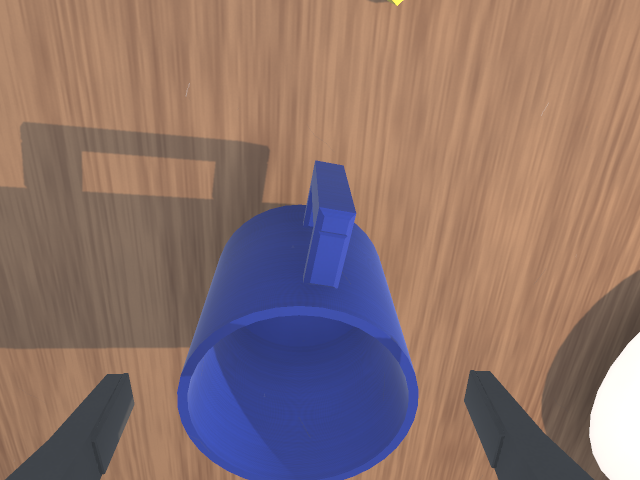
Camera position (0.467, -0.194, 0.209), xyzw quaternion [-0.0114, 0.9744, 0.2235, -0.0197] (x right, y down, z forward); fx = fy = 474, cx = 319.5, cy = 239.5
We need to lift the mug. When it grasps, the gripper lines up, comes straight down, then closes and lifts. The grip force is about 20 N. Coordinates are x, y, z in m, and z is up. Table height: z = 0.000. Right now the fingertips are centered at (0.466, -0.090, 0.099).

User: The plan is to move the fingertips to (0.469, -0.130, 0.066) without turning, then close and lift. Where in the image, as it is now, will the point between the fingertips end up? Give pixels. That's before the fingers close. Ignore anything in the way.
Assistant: (294, 225)

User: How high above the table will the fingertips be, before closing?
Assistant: 0.066 m

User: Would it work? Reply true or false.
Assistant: true

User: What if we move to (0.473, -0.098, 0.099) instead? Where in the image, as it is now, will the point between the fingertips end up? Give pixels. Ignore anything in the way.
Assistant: (276, 367)

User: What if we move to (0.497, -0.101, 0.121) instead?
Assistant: (176, 420)

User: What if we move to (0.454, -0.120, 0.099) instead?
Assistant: (345, 305)

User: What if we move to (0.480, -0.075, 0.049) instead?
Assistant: (267, 328)
